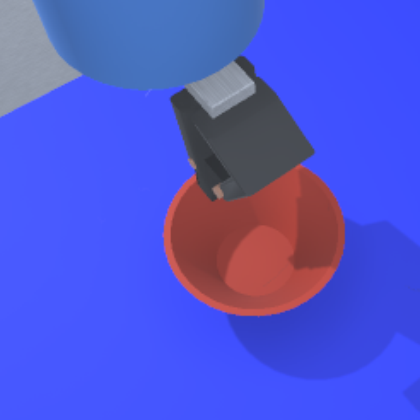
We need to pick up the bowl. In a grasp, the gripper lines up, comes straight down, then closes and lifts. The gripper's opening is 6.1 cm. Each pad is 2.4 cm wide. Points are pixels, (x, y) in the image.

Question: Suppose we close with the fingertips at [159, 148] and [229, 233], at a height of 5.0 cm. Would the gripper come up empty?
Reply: Yes
